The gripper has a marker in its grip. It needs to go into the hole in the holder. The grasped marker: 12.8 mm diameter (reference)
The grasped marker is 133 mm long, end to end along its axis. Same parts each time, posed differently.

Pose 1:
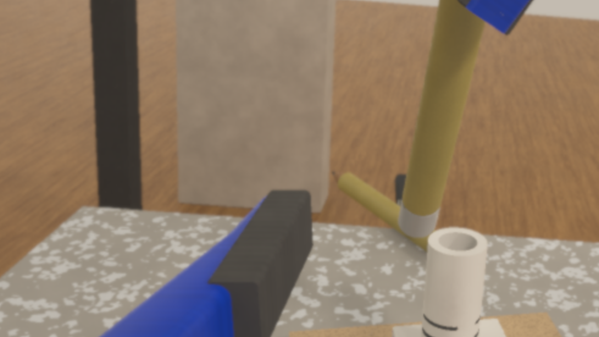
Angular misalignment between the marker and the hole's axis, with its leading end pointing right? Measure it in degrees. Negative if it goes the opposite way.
-6
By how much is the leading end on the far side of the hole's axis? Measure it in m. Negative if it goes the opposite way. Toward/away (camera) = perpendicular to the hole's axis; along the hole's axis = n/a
-0.012
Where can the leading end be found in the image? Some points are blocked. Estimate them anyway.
(416, 223)
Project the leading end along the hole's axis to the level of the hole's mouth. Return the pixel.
(414, 254)

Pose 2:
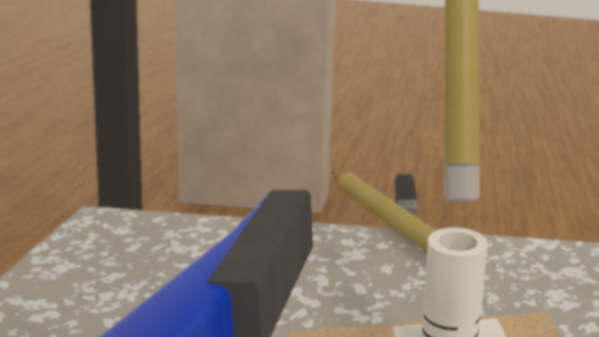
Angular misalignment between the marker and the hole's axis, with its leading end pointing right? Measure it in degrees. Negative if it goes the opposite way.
5
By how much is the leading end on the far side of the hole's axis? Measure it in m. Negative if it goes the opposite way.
0.008
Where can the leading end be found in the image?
(461, 199)
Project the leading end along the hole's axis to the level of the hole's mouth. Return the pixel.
(459, 230)

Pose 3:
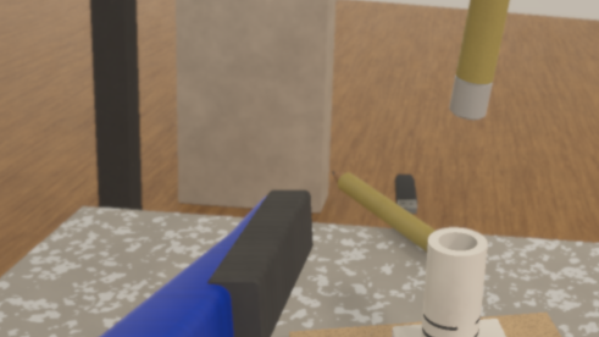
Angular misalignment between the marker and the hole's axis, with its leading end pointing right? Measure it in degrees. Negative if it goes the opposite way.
-6
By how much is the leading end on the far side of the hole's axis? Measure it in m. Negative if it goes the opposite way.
-0.002
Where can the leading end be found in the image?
(467, 113)
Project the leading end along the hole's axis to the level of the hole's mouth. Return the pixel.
(455, 243)

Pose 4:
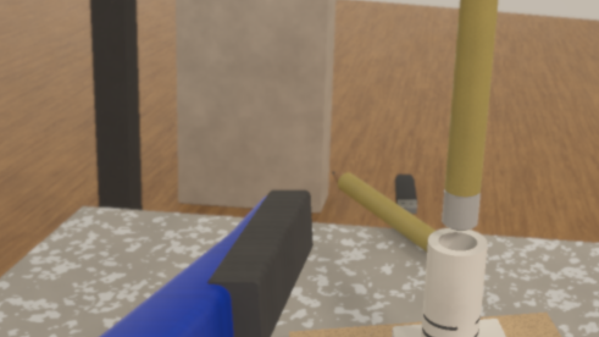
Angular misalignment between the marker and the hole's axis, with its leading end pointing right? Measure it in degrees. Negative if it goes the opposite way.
0
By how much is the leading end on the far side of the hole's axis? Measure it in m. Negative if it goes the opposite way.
0.000
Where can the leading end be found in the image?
(459, 223)
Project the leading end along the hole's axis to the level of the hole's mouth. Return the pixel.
(458, 241)

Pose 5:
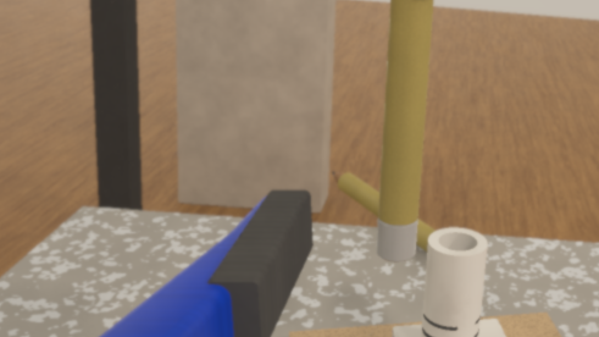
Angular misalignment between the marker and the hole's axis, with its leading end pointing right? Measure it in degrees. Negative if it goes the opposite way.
0
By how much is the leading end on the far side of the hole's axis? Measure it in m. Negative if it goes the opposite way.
-0.023
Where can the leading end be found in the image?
(395, 254)
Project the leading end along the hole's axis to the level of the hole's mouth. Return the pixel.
(394, 270)

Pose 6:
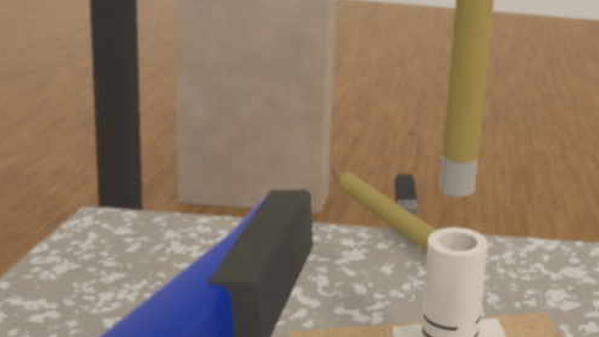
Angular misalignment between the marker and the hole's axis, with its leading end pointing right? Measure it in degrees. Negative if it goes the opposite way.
-1
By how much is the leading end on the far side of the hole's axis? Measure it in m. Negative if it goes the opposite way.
0.005
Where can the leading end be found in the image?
(456, 190)
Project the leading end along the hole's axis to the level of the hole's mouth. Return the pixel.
(452, 235)

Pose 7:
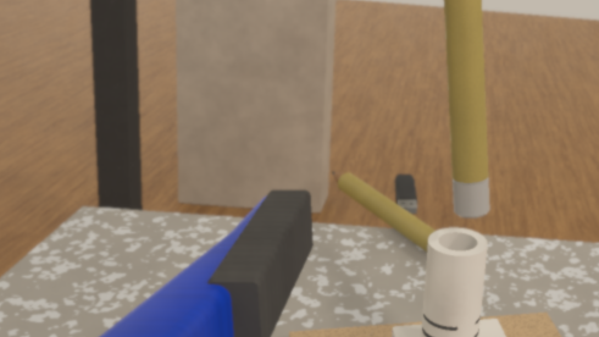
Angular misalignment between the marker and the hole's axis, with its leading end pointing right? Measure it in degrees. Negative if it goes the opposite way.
7
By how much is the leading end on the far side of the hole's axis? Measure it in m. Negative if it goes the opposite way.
0.001
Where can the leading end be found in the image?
(471, 212)
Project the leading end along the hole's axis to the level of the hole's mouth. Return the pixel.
(469, 241)

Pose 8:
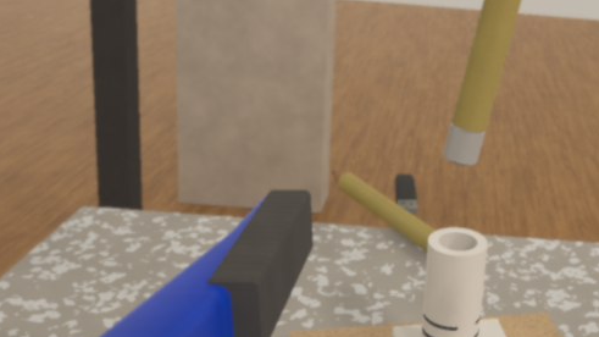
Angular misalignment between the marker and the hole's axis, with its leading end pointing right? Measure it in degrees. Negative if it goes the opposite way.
-10
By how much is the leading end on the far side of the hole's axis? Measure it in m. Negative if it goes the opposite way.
0.011
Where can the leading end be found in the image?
(459, 160)
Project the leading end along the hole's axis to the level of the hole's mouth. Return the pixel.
(453, 226)
